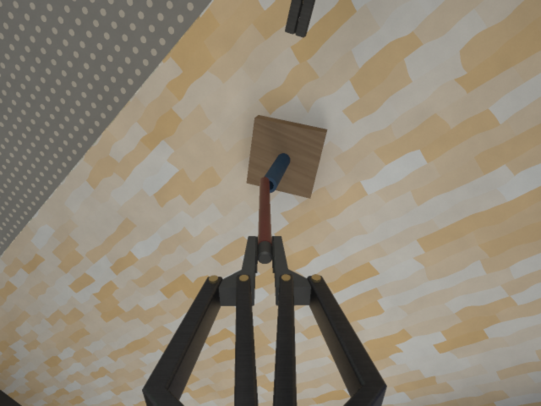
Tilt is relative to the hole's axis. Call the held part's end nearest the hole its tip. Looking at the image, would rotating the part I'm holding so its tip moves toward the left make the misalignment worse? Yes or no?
Yes
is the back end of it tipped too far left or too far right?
right
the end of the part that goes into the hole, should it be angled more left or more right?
right
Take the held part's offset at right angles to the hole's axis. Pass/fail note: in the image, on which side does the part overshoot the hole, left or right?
Left
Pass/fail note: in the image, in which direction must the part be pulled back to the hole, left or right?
Right
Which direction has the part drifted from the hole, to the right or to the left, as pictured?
It has drifted to the left.
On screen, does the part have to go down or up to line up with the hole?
Down
